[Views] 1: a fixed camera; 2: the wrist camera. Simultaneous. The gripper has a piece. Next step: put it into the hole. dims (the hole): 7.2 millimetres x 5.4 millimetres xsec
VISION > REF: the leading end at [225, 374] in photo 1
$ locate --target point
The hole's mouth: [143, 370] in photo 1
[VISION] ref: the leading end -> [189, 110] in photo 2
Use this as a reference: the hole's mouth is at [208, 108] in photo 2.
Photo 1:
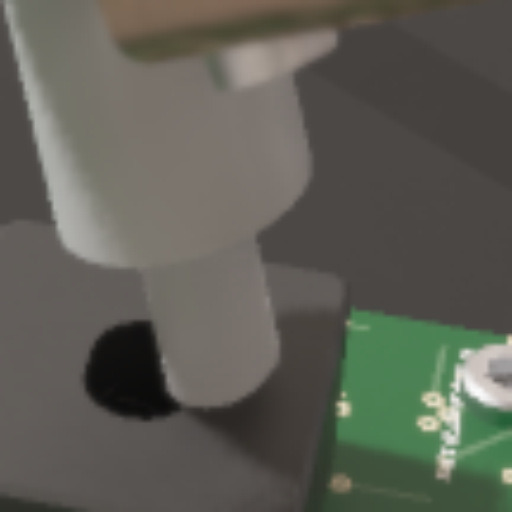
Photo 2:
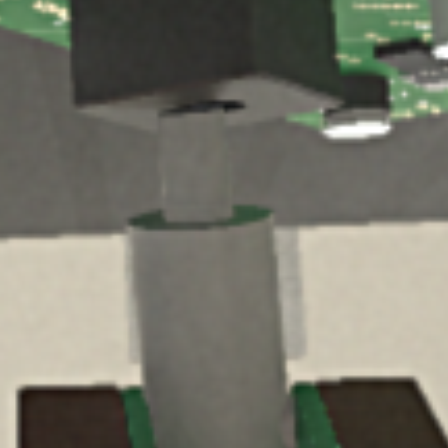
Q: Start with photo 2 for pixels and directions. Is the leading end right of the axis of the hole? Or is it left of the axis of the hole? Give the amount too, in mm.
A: Left, 2 mm
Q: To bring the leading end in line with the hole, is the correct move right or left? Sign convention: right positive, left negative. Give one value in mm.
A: 2
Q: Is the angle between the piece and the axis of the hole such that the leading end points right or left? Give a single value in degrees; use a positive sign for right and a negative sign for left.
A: -1
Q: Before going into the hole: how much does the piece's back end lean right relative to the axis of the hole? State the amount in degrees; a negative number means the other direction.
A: 1
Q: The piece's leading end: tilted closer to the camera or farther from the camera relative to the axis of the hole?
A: Closer
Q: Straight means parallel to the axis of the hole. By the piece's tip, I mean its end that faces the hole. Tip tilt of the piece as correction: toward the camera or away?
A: As correction, the tip should be tilted 19° away from the camera.
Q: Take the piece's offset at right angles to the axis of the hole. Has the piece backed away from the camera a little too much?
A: No
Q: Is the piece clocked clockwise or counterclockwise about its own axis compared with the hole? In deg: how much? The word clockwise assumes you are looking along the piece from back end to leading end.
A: Clockwise, 21°
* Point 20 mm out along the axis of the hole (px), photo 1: [171, 34]
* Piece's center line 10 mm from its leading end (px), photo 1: [183, 190]
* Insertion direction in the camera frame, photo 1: [-0.05, 0.85, 0.53]
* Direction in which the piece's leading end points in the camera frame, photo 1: [0.22, 0.92, 0.34]
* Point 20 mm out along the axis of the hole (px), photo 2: [223, 327]
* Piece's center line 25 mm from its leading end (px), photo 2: [214, 381]
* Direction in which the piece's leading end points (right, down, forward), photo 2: [-0.10, -0.99, -0.06]
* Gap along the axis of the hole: 1 mm
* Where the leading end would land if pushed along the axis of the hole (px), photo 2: [188, 101]
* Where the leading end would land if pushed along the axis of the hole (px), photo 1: [224, 388]
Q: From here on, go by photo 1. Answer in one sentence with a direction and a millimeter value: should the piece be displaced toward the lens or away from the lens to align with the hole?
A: It should be displaced 1 mm away from the lens.
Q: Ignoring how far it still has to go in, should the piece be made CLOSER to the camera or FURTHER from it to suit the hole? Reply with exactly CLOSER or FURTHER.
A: FURTHER
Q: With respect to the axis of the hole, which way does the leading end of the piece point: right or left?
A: Right
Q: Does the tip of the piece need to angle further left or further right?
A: Further left
